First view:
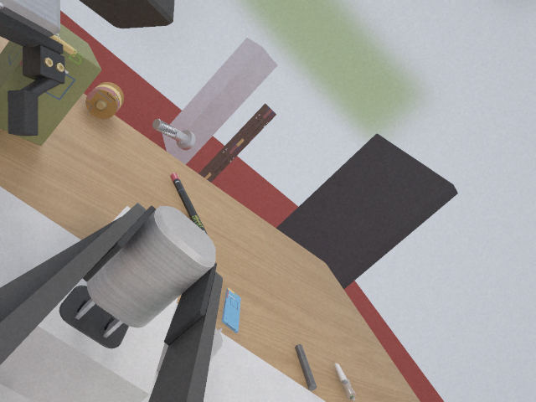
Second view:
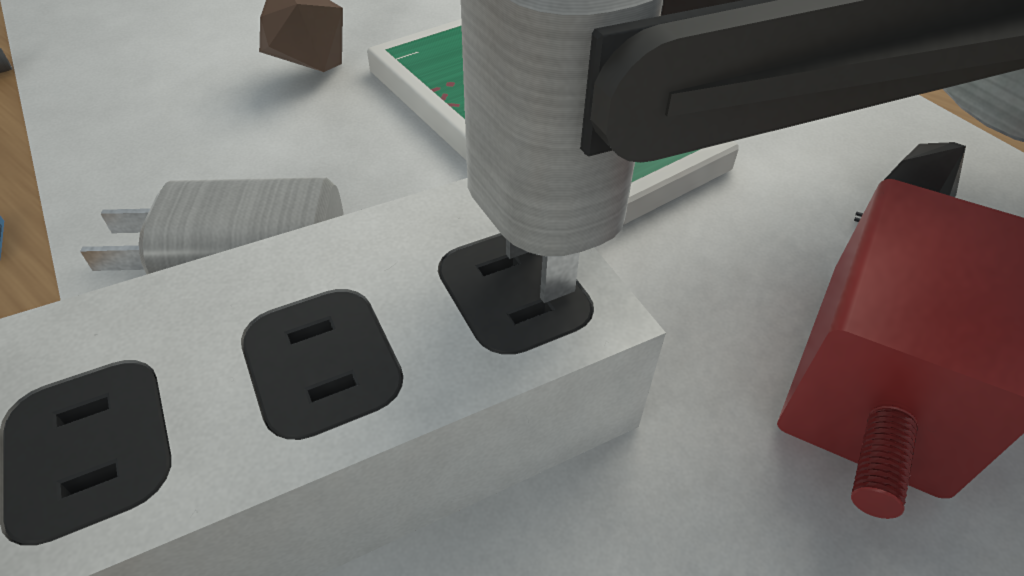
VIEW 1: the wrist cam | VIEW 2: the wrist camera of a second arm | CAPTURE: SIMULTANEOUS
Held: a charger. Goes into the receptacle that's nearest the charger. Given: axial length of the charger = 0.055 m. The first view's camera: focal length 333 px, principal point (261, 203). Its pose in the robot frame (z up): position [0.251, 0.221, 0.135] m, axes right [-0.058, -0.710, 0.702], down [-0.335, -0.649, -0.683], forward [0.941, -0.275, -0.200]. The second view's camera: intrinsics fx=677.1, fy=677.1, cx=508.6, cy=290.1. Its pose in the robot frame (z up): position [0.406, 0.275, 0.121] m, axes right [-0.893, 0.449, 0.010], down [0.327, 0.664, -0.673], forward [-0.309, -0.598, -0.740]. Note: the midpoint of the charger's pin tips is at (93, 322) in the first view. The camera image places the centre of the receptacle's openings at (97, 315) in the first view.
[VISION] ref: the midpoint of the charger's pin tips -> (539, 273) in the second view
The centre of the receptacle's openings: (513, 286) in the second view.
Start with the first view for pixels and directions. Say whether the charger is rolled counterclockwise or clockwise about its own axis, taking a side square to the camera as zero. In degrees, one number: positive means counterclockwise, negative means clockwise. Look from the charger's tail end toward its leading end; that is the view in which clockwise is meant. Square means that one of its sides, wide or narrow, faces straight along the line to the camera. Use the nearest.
13

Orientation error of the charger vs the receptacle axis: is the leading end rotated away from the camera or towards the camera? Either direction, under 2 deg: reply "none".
none

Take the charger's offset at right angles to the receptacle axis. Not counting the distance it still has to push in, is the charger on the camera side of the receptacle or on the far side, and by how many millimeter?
On the camera side, 5.2 mm.

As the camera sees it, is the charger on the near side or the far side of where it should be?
the near side

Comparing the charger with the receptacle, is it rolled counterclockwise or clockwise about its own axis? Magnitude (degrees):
Counterclockwise, 1 deg

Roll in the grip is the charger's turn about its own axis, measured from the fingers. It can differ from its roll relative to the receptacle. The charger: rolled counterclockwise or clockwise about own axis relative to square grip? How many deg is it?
Counterclockwise, 4 deg

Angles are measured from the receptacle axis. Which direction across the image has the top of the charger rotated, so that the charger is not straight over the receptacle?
Right

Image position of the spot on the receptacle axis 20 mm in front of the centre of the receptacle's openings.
(128, 284)

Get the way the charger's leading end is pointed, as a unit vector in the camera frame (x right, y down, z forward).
[-0.73, 0.65, 0.21]

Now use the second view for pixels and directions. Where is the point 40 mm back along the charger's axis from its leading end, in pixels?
(552, 68)

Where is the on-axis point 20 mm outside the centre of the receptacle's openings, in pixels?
(515, 201)

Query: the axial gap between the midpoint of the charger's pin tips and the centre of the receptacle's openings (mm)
1.0 mm

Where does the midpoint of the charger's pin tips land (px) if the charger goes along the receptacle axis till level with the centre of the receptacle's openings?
(539, 277)

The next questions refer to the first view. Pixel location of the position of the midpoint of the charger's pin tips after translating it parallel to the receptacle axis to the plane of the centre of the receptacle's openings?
(92, 324)

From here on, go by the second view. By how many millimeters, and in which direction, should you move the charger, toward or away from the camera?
2.6 mm toward the camera

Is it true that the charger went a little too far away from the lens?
Yes

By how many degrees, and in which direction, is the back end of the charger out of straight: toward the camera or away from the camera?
2°, away from the camera

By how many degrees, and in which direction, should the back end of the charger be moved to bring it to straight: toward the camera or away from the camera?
2°, toward the camera
